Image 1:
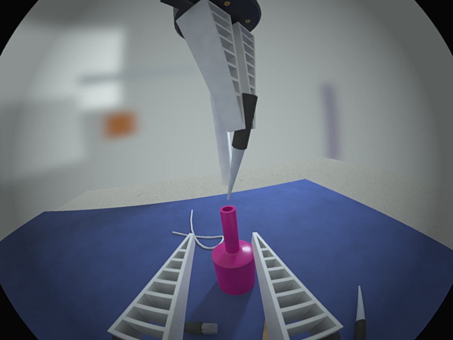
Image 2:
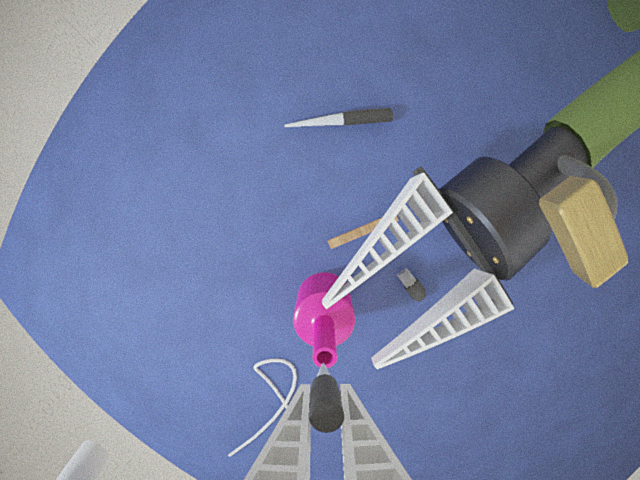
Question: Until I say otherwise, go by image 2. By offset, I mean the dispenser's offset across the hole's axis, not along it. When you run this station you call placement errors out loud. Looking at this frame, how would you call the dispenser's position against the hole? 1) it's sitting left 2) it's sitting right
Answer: 1

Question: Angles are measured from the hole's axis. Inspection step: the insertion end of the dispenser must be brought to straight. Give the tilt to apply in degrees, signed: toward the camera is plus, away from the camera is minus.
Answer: 21°

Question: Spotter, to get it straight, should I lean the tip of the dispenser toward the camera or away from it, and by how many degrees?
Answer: Toward the camera, 21°
